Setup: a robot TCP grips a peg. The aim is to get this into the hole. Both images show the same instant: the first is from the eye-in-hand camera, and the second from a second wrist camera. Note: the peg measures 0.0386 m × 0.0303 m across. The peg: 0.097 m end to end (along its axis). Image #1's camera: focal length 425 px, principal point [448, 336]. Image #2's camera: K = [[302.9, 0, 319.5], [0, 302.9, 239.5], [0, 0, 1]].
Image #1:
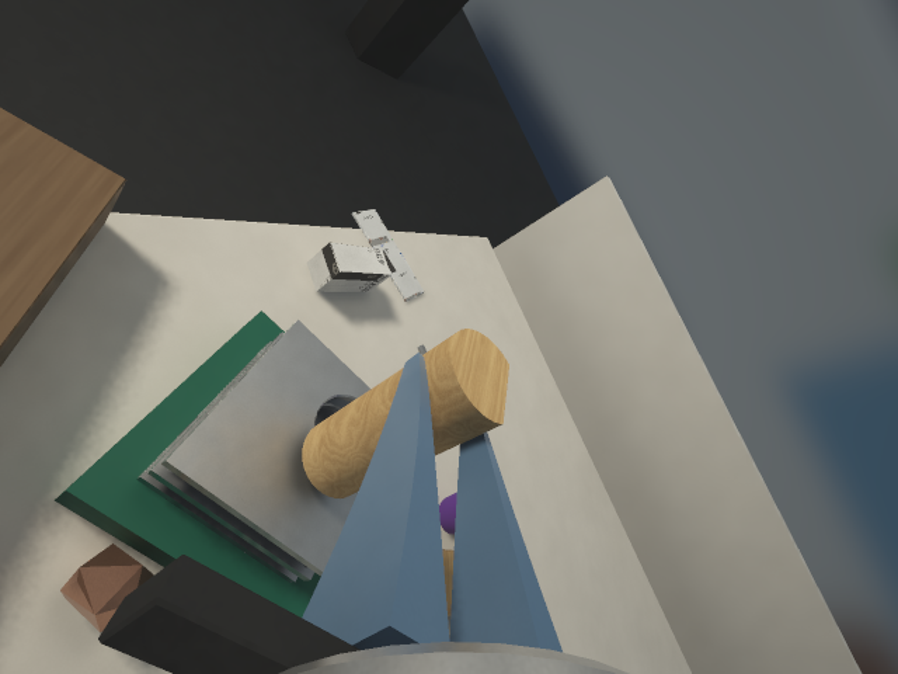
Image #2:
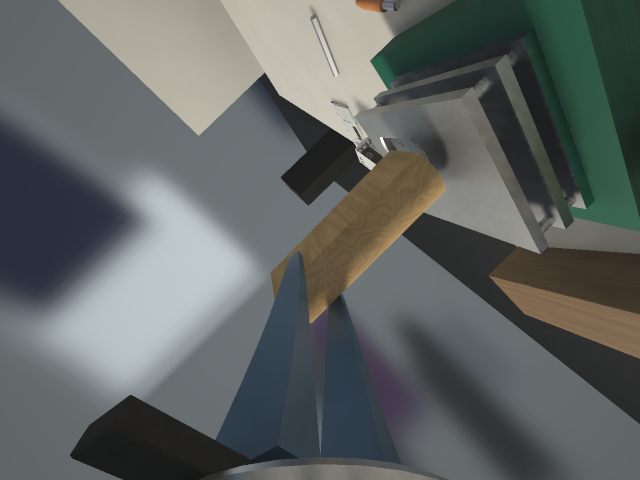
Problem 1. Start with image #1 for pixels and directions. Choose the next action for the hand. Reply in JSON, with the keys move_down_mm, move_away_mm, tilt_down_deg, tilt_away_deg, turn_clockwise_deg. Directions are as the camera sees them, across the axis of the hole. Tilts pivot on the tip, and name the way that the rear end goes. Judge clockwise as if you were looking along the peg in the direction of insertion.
{"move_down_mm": -10.9, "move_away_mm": 17.5, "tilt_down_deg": 5, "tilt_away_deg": -2, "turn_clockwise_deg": 3}
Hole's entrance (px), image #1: [348, 430]
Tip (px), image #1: [338, 458]
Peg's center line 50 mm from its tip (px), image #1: [404, 420]
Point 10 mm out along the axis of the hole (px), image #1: [359, 425]
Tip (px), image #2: [416, 166]
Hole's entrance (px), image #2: [404, 153]
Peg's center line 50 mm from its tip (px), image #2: [347, 235]
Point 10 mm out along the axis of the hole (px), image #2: [392, 165]
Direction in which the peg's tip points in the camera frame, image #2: [0.70, -0.71, -0.08]
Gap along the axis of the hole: 8.1 mm
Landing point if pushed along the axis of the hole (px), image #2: [427, 156]
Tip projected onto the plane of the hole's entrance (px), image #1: [328, 461]
